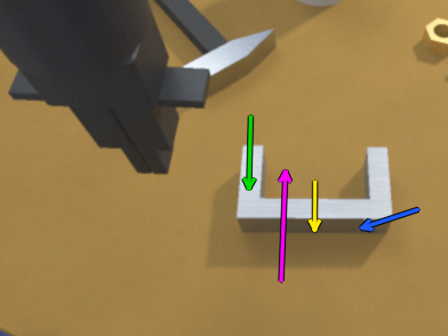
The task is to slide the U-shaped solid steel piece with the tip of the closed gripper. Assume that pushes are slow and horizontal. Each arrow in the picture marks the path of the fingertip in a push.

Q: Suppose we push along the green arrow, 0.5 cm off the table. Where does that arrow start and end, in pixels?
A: From (250, 116) to (248, 188)

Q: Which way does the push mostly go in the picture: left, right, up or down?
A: down

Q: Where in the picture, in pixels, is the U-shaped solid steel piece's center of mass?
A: (314, 200)

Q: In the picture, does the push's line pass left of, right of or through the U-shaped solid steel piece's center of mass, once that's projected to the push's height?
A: Left of it

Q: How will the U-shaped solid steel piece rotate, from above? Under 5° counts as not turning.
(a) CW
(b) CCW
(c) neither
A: b
